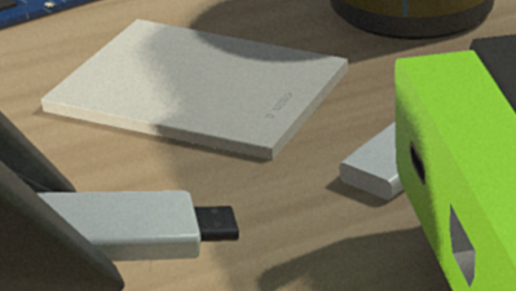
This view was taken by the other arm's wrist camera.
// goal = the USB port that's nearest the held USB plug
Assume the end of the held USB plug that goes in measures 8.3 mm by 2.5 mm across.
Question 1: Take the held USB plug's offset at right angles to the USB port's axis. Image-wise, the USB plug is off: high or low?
Low
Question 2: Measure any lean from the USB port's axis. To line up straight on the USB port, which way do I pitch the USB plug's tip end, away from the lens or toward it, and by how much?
Toward the lens, 6°
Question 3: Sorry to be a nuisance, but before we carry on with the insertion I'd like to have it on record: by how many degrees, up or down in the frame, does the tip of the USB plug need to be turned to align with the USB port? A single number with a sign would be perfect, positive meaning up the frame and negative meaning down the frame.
+7°
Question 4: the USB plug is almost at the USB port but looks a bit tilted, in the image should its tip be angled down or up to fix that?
its tip should be angled up.
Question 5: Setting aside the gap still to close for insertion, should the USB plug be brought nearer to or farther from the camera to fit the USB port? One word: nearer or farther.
farther
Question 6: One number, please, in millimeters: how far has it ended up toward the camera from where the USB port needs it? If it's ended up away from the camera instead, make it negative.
+3 mm
